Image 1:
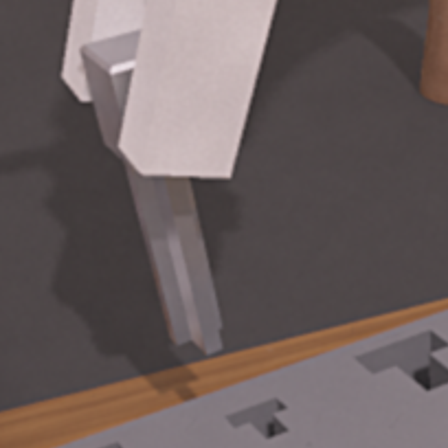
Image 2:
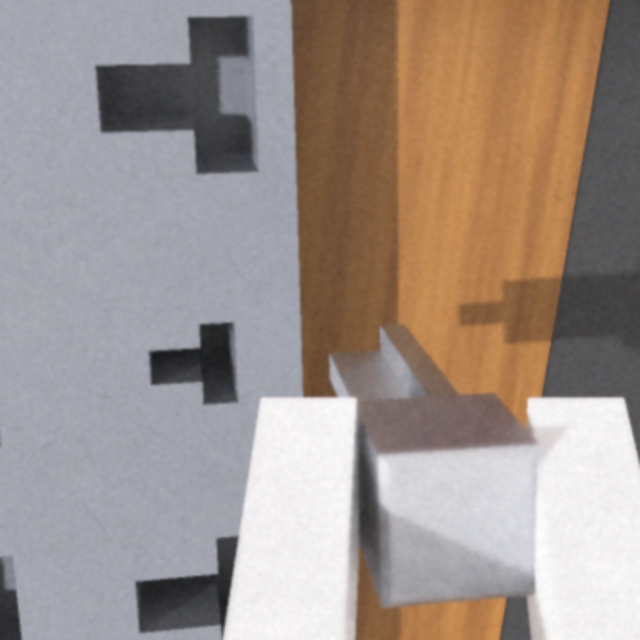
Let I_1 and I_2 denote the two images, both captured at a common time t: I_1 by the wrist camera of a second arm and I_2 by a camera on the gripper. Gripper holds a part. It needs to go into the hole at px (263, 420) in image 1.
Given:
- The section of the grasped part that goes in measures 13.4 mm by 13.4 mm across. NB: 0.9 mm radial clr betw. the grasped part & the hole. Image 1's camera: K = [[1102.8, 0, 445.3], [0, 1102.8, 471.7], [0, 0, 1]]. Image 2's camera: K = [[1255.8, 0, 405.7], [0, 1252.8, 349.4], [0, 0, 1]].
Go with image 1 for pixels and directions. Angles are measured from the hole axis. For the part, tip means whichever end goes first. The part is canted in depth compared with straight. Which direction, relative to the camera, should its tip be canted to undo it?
Toward the camera
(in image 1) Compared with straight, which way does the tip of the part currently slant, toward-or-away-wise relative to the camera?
Away from the camera
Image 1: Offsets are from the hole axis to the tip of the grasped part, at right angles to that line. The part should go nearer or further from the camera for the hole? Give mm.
Nearer, 27 mm.
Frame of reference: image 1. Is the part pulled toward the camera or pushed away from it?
pushed
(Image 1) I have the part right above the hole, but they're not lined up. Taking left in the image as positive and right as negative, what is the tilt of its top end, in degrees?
3.3°
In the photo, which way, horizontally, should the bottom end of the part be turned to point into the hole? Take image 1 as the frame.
Left
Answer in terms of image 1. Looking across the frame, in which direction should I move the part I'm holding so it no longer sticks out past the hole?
To the right.
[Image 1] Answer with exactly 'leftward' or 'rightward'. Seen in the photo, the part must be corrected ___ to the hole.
rightward
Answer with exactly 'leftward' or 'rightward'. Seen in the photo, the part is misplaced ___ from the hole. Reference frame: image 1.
leftward
